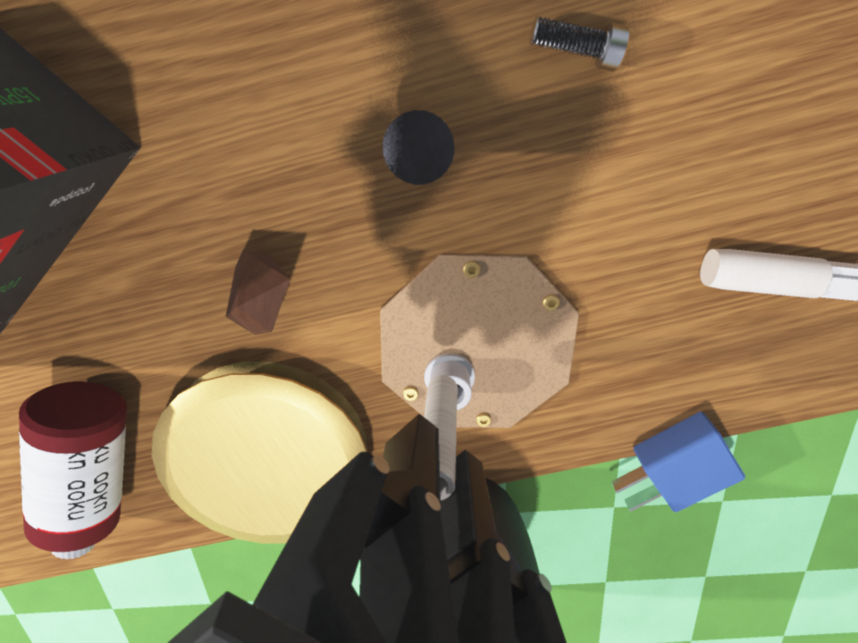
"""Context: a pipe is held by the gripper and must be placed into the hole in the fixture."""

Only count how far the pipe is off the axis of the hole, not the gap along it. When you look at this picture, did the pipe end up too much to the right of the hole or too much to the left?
left
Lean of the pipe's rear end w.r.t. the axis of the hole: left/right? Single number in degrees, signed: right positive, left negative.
-3
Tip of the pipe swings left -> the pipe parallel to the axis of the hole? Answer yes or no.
yes
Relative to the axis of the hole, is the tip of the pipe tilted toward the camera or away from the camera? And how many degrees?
away, 1°
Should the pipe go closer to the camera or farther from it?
Farther
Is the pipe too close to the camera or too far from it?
Too close
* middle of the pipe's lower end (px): (442, 387)
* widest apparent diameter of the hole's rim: 28 px
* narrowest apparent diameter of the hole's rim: 24 px
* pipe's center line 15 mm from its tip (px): (440, 412)
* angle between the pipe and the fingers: 4°
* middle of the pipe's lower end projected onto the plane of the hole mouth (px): (441, 371)
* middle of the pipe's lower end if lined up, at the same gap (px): (451, 412)
